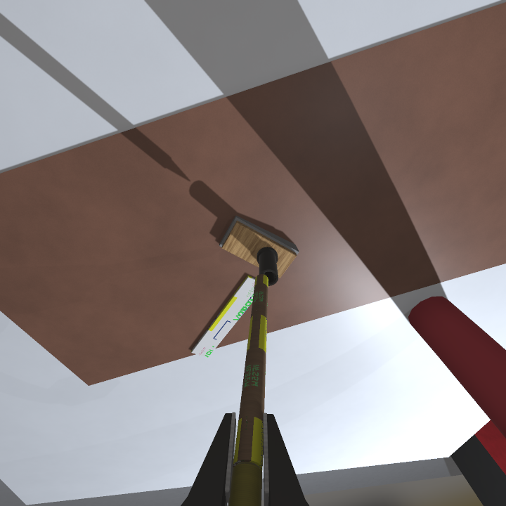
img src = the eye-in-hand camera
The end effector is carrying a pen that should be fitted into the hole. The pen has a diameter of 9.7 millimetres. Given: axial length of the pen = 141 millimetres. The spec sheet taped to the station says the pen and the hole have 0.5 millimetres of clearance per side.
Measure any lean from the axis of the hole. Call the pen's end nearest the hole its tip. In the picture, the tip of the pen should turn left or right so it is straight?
left
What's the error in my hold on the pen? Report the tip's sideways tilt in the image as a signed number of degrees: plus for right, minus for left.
3°
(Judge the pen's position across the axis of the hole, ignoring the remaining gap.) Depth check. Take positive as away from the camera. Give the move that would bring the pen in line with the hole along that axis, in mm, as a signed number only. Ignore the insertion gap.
+7
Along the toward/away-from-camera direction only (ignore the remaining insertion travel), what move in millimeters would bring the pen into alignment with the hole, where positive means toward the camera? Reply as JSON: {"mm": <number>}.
{"mm": -7}
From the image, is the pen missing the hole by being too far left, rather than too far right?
Yes
